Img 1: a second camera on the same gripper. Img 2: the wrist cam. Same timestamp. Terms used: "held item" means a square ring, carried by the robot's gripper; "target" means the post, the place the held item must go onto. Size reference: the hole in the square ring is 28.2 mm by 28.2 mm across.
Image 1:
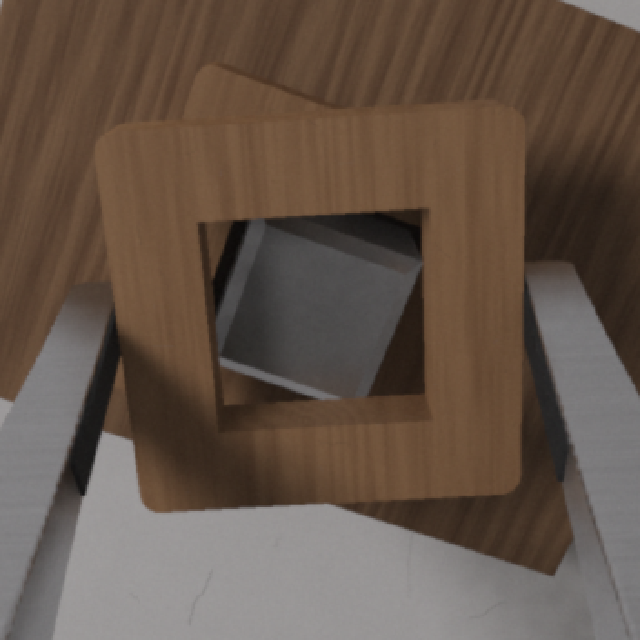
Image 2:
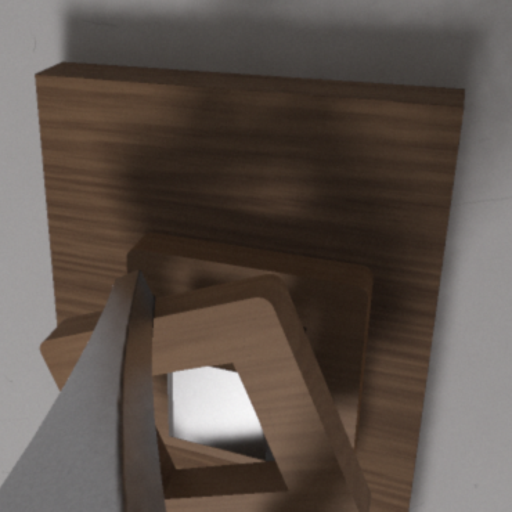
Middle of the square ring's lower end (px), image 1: [318, 303]
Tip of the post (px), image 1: [310, 316]
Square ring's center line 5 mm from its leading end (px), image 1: [319, 315]
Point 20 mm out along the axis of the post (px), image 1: [312, 370]
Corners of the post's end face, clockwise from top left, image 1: [266, 225], [405, 274], [352, 401], [219, 356]
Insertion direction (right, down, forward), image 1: [0.01, -0.33, 0.94]
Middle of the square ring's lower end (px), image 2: [209, 406]
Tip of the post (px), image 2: [219, 409]
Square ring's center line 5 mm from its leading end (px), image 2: [201, 422]
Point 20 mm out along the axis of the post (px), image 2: [185, 480]
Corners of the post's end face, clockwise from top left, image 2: [172, 358], [268, 380], [265, 460], [174, 437]
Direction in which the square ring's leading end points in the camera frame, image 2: [0.37, -0.35, 0.86]
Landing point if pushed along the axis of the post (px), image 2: [209, 406]
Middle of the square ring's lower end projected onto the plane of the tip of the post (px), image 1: [318, 303]

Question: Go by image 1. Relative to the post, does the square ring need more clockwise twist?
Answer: Yes.

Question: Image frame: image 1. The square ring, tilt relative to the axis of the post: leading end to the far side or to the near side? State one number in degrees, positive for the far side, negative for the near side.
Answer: 0

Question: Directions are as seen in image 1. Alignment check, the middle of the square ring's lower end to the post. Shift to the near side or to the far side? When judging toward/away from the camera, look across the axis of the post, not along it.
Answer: Far side

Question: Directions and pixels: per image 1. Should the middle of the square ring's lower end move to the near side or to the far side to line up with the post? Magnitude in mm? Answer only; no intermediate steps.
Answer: 1.8 mm to the far side

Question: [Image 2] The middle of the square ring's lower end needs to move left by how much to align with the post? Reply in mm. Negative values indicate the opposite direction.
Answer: -2.1
